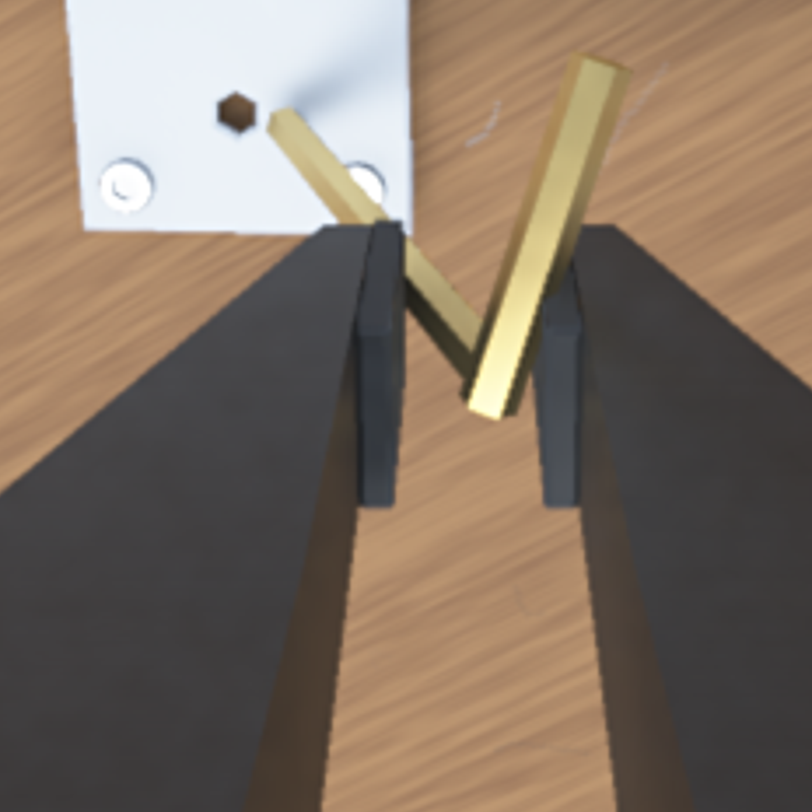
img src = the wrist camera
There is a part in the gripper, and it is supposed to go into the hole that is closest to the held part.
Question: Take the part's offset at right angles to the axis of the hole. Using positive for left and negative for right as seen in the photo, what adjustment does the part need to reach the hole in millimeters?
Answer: +5.5 mm

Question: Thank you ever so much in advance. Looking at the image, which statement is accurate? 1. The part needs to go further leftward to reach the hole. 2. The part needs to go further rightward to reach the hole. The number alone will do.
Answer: 1

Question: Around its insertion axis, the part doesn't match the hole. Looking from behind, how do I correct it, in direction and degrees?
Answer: Counter-clockwise by 18°

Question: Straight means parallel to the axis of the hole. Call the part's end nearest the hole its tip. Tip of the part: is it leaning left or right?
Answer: Left.
